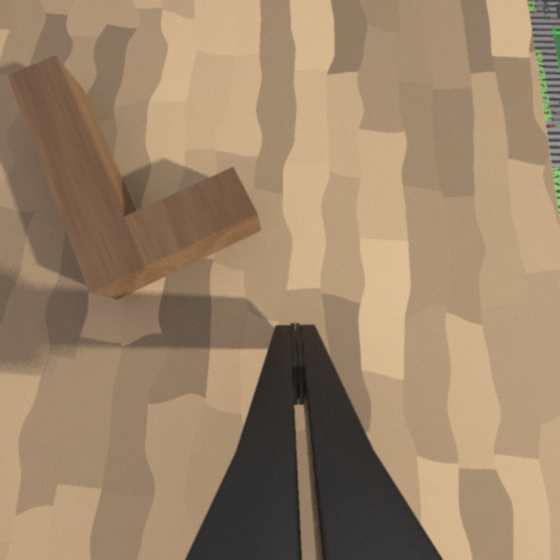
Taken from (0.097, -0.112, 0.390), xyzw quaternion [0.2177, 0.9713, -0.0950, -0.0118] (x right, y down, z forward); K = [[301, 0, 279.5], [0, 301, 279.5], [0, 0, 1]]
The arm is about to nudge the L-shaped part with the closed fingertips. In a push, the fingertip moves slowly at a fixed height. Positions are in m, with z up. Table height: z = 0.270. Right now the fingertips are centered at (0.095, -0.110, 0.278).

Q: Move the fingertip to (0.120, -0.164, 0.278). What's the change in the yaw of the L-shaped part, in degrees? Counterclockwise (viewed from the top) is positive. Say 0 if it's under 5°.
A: 0

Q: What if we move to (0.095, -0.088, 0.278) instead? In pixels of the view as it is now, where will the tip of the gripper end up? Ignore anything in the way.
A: (322, 398)

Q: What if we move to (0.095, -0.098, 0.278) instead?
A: (309, 370)

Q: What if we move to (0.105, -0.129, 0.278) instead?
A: (247, 306)
